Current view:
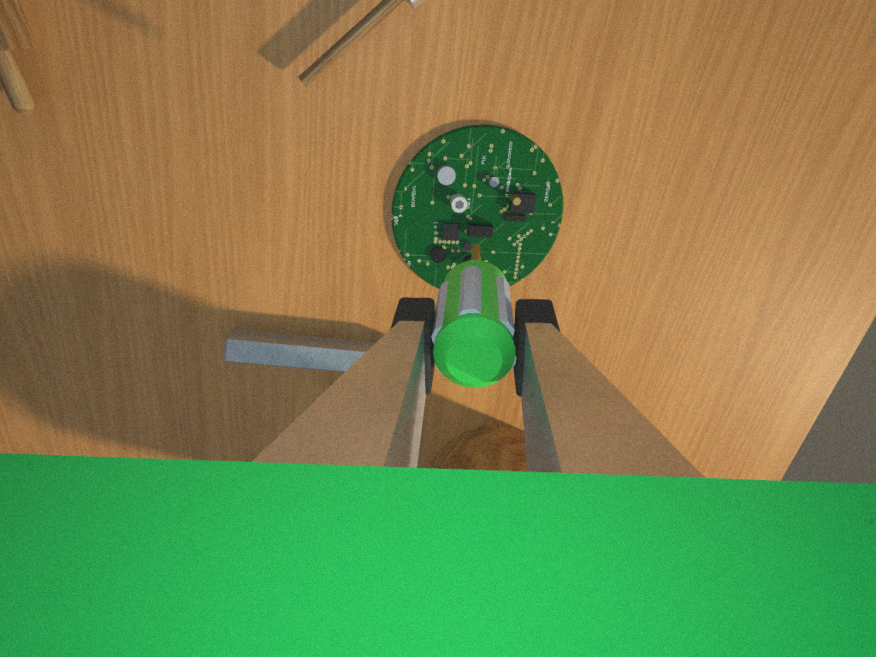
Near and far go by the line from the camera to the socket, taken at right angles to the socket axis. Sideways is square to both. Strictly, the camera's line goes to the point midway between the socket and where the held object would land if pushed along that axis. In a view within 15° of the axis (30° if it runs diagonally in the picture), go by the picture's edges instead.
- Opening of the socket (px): (459,204)
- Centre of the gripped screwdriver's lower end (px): (476,247)
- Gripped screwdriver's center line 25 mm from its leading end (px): (475,276)
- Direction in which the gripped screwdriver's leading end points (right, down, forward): [0.07, -0.48, 0.88]
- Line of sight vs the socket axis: 18°
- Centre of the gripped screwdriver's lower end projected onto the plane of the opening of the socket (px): (454,204)
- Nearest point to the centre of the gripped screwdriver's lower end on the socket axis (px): (482,248)

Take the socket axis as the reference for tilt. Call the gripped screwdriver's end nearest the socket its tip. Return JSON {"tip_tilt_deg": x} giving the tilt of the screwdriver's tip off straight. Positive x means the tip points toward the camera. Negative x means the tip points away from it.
{"tip_tilt_deg": -5}

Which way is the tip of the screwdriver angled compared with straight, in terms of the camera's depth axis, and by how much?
Away from the camera, 5°

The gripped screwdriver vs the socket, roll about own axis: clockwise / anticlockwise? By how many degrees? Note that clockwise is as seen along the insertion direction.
Unclear from this view: somewhere between 4° clockwise and 29° anticlockwise. A closer look or another angle would help.

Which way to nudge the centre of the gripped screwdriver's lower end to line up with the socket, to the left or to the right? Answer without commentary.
Right

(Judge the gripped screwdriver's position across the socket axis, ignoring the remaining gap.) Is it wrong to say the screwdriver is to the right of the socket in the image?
Yes

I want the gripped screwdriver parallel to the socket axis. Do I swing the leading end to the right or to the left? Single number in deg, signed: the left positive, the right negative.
9

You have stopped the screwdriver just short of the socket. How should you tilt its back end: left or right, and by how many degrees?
Right, 9°

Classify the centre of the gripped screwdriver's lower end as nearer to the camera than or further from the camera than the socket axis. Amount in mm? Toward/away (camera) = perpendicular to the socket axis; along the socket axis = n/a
1.2 mm nearer
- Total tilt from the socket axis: 10°
